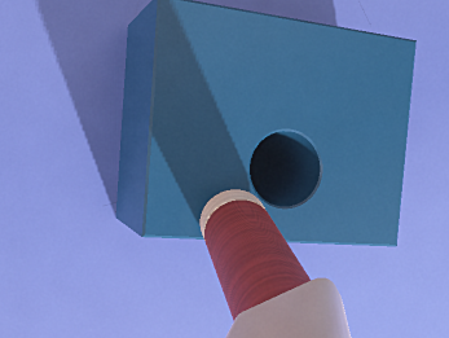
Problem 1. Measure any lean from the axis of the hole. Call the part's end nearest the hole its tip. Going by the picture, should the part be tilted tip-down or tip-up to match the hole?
tip-down
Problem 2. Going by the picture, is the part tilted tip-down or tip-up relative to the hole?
tip-up
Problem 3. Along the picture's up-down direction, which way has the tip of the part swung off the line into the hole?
Upward
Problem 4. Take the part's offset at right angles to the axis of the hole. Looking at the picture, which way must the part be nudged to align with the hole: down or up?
Up
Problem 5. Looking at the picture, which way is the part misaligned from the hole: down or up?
Down
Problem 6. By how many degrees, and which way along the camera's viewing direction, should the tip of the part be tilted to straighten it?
3° toward the camera
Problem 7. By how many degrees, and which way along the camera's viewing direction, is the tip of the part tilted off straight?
3° away from the camera
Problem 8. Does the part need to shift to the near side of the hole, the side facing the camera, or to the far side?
far
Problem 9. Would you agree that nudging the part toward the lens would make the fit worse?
Yes
